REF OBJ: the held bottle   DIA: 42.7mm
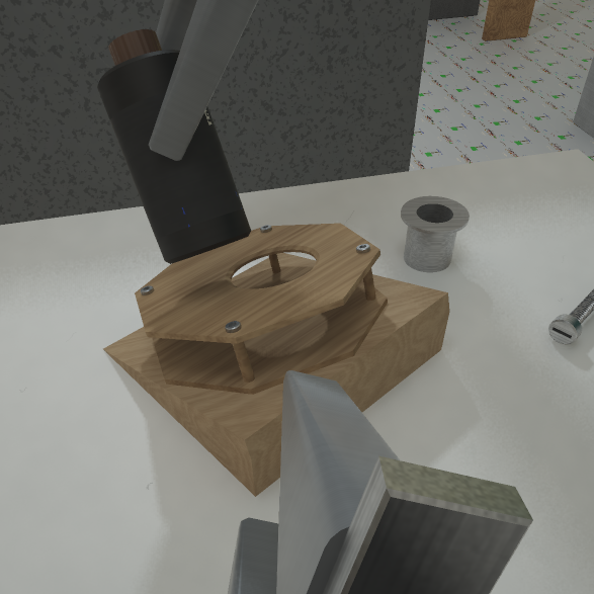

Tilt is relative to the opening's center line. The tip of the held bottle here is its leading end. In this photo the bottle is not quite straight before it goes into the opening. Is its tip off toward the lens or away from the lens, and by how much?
Toward the lens, 18°
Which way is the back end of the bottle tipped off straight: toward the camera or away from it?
The back end is tipped away from the camera.
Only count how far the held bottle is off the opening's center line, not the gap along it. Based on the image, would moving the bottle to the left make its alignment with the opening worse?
Yes
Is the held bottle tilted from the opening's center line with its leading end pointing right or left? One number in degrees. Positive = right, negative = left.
4
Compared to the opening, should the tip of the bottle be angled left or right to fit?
Left.
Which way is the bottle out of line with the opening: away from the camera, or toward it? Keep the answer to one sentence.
It is out of line toward the camera.
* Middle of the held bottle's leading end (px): x=209, y=249
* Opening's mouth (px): x=272, y=265
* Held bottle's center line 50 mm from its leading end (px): x=170, y=142
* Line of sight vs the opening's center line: 67 deg
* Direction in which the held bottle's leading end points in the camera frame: [0.33, 0.92, 0.23]
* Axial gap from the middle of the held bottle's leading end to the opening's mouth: 19 mm
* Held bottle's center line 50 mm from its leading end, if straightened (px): x=176, y=141
